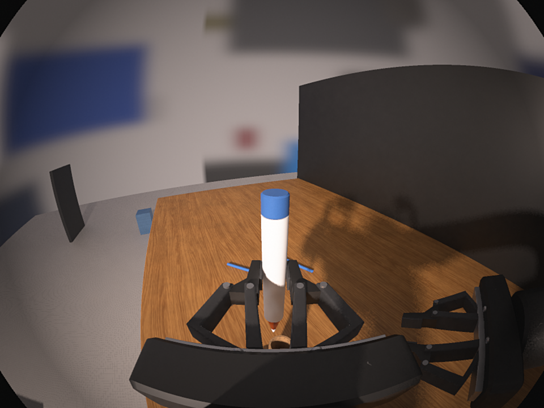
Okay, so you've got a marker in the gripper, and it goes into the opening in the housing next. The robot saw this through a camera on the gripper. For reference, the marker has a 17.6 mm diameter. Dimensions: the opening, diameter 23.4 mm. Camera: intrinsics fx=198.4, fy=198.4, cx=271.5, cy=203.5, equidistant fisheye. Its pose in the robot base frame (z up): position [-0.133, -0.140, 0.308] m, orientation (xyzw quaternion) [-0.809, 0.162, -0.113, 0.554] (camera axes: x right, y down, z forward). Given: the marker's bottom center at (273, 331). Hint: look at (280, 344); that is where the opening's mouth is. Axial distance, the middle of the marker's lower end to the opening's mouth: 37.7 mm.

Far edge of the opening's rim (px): (281, 336)
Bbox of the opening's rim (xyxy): [270, 336, 290, 353]
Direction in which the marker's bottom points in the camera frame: [0.00, 0.93, 0.36]
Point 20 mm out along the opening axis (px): (281, 336)
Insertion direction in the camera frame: [0.00, 0.93, 0.36]
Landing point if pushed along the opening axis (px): (273, 347)
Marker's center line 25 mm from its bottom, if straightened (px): (273, 317)
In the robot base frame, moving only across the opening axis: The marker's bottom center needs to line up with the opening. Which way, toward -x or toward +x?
+x
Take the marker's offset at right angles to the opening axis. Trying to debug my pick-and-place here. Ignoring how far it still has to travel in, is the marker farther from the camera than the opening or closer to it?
Closer
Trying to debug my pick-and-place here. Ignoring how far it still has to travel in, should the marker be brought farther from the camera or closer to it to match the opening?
Farther
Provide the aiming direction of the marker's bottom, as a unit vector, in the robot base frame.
[0.00, 0.00, -1.00]
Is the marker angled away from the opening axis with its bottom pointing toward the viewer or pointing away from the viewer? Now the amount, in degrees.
0°
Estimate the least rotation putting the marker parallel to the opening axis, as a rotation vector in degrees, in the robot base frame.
[0, 0, 0]
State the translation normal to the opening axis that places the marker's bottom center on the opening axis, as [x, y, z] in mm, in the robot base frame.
[9.5, -0.1, 0.0]
